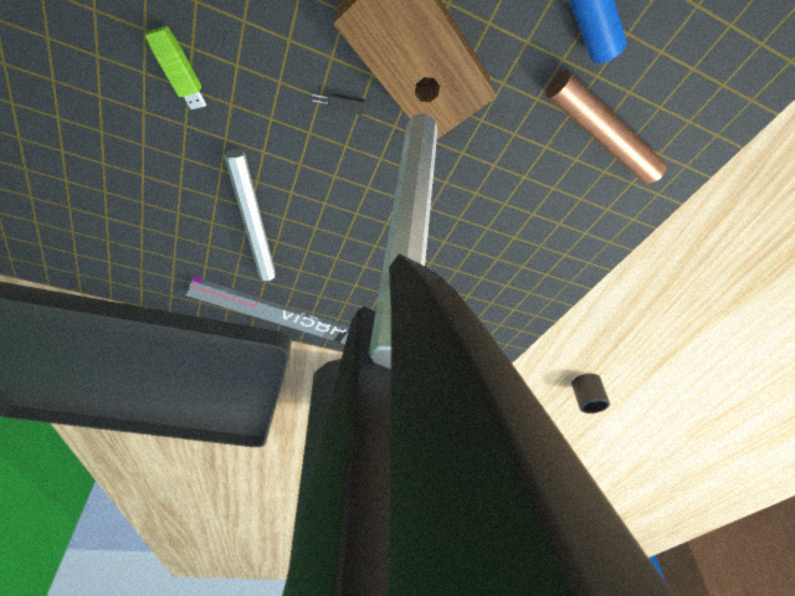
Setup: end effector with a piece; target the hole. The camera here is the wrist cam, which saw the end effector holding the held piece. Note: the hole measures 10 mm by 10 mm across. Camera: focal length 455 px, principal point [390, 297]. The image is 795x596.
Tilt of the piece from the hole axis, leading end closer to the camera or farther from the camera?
Closer

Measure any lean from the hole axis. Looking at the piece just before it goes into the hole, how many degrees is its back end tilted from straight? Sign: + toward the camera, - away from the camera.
-4°

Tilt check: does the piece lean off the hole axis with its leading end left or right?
Right

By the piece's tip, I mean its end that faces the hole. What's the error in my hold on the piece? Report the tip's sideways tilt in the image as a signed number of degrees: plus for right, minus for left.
8°

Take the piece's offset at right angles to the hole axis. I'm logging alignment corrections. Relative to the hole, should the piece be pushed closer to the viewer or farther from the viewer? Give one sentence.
It should be pushed farther from the viewer.

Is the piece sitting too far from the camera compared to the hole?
No
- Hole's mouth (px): [427, 90]
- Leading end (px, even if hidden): [422, 126]
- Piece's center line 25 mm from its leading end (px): [415, 175]
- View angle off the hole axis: 24°
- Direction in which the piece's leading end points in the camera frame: [0.12, -0.80, 0.59]
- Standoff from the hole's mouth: 48.6 mm
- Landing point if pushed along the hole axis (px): [415, 66]
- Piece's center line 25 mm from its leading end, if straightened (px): [427, 168]
